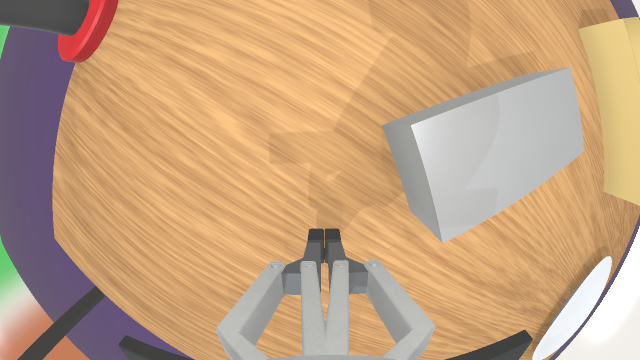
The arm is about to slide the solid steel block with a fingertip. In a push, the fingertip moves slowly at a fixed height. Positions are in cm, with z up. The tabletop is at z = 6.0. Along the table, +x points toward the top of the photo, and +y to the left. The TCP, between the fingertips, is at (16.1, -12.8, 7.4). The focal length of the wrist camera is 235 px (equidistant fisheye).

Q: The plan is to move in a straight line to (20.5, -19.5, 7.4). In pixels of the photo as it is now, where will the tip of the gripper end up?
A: (434, 171)

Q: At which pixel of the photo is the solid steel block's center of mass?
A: (501, 136)

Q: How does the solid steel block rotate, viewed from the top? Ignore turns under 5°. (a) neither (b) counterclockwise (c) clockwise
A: a

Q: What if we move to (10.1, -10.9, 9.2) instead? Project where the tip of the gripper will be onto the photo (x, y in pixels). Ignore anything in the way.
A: (295, 326)

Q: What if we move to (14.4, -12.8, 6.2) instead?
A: (323, 253)

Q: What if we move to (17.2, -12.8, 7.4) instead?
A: (324, 224)
